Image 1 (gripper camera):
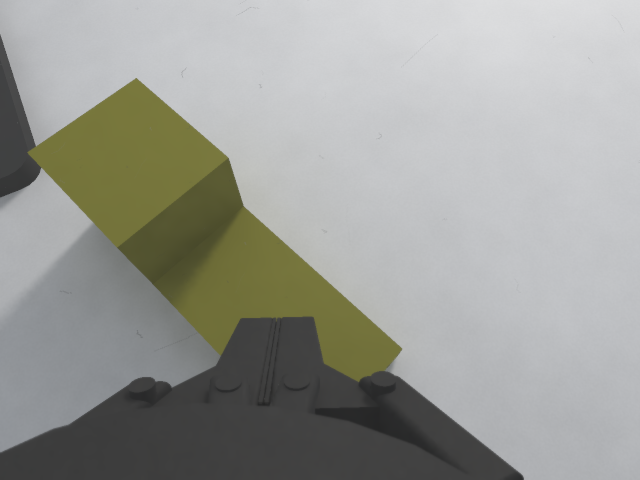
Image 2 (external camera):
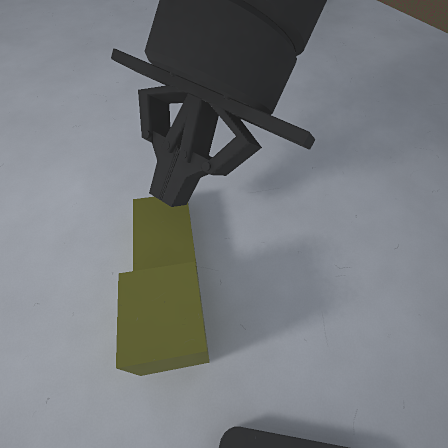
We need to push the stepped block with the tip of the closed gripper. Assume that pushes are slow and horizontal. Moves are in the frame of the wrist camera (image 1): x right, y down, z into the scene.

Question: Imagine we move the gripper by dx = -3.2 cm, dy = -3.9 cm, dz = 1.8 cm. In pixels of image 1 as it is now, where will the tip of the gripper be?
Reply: [170, 194]

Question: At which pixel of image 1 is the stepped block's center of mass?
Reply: [196, 239]

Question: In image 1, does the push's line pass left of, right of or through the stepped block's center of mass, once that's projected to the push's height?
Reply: Through it

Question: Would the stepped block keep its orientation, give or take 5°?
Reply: Yes

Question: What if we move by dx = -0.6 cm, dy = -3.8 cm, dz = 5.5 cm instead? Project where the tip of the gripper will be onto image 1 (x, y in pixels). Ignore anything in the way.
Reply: [274, 206]

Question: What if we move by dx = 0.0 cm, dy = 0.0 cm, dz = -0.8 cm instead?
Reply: [275, 356]

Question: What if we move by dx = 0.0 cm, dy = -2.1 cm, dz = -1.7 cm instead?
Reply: [271, 268]
